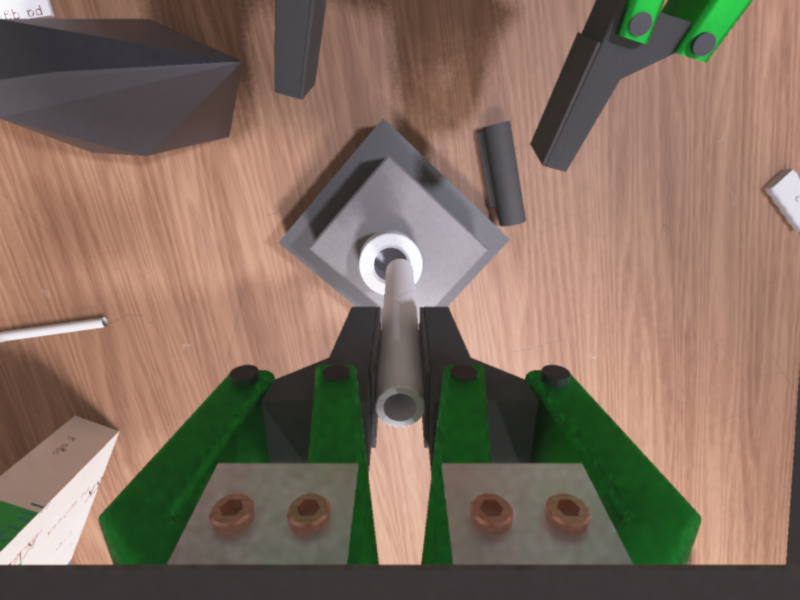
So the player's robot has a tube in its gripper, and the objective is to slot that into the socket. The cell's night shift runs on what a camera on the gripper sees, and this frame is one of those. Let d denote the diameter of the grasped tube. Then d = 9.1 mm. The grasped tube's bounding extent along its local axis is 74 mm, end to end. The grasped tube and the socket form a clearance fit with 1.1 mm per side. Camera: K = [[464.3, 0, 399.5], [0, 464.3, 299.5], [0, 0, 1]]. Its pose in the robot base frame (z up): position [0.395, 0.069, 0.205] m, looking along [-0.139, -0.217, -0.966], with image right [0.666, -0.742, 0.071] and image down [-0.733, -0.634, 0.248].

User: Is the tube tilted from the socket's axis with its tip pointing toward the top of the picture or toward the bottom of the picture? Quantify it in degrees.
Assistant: up, 8°
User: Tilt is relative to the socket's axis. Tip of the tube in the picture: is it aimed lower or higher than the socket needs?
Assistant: higher
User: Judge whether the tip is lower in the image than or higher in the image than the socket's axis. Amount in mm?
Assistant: lower, 2.2 mm
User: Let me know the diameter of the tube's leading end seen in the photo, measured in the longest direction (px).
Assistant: 28 px
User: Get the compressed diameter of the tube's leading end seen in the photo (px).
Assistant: 26 px
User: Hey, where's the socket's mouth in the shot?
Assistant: (390, 265)
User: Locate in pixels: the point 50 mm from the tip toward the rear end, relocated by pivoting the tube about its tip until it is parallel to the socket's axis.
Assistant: (415, 314)
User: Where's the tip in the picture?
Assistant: (400, 272)
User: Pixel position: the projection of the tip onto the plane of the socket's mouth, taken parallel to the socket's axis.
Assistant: (399, 271)
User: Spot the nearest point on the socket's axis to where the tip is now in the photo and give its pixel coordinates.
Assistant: (391, 265)
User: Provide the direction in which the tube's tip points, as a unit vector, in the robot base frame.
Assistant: [0.16, 0.05, -0.99]
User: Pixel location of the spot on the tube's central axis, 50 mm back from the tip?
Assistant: (400, 344)
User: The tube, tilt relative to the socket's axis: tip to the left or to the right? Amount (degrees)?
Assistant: right, 4°
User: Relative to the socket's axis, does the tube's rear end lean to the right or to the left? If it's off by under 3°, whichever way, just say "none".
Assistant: left
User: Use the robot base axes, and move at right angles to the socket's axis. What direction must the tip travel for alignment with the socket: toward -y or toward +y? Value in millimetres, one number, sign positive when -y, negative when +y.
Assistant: -3.6
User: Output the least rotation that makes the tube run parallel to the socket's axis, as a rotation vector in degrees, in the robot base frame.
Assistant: [-3, 9, 0]
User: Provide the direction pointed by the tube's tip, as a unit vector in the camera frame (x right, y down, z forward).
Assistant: [0.00, -0.39, 0.92]
